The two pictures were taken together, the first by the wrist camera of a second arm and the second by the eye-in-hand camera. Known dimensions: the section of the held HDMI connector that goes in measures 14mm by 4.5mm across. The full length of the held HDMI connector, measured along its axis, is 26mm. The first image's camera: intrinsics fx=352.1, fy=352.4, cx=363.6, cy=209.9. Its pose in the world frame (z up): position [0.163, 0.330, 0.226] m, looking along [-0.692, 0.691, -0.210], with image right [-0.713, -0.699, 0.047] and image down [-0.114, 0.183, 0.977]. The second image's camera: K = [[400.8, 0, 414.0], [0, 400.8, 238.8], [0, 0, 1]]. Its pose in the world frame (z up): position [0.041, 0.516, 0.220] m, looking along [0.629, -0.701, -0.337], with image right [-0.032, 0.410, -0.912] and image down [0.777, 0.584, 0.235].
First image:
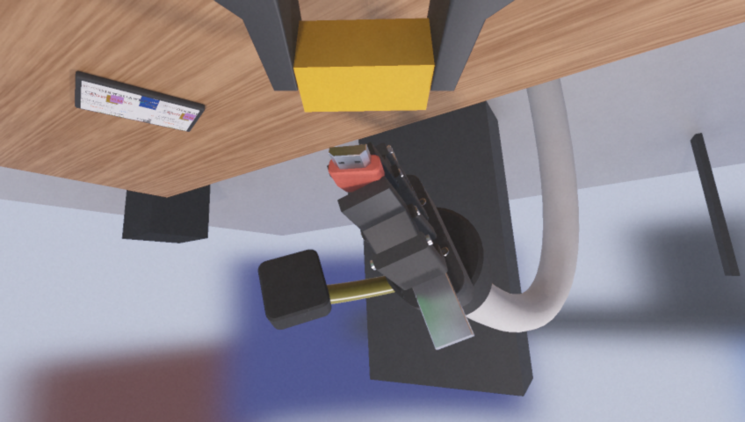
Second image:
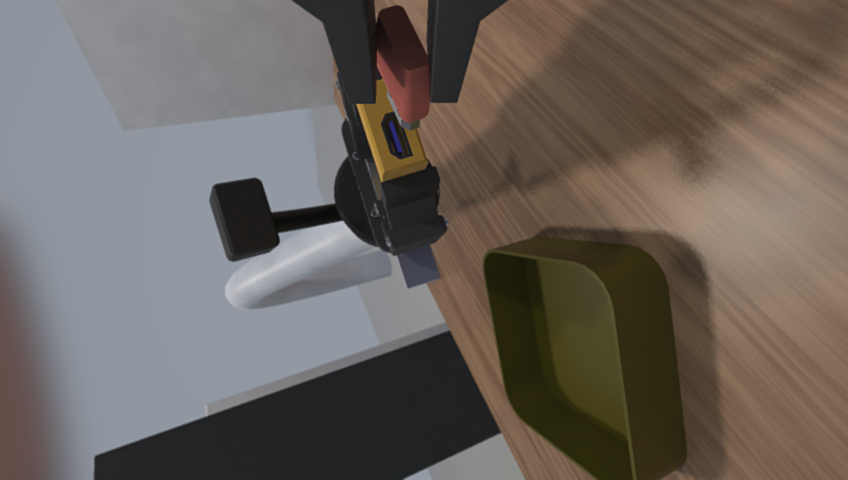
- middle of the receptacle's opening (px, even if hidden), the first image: [349, 90]
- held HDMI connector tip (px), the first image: [346, 150]
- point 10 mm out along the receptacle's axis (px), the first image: [351, 114]
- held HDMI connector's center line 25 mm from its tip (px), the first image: [362, 183]
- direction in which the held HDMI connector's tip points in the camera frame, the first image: [-0.22, -0.41, -0.89]
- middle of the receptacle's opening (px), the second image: [395, 135]
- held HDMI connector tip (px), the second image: [401, 109]
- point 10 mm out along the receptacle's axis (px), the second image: [396, 125]
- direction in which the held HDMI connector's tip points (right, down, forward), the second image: [-0.04, 0.27, 0.96]
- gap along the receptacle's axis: 28.6 mm
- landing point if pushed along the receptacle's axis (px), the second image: [397, 142]
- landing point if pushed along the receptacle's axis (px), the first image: [340, 91]
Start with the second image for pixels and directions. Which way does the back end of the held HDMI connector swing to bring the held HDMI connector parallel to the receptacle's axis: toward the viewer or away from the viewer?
toward
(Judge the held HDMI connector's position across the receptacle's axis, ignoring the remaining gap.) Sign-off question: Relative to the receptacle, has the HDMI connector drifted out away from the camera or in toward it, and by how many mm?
In toward the camera, 2.3 mm
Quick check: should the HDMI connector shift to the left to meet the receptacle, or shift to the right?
It should shift to the left.
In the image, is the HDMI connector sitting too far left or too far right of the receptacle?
Right
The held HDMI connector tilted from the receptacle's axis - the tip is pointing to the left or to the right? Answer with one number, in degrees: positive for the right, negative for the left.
3
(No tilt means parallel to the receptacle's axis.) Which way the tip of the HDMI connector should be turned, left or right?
It should be turned to the left.
